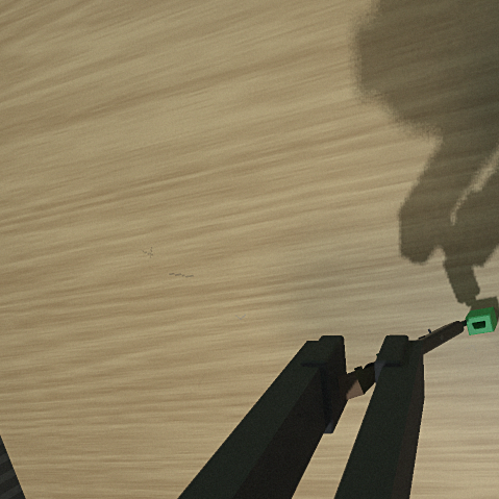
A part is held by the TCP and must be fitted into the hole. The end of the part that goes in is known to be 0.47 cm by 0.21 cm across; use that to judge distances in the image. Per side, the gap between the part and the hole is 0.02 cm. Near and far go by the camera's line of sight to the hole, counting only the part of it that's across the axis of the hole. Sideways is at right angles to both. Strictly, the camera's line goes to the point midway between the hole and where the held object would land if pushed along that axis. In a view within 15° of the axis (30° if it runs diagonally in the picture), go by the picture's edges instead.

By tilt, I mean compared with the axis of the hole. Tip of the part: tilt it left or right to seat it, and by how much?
Left by 15°

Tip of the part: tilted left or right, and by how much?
Right by 15°

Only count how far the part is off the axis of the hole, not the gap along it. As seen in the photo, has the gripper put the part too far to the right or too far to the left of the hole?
It has put it too far to the left.

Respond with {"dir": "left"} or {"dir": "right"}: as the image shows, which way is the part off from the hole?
{"dir": "left"}

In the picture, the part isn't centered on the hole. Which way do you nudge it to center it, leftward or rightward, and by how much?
Rightward, 6 mm

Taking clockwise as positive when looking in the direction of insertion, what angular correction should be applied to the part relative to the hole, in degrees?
13°

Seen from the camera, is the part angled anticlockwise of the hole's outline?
Yes

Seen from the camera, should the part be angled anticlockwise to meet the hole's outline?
No
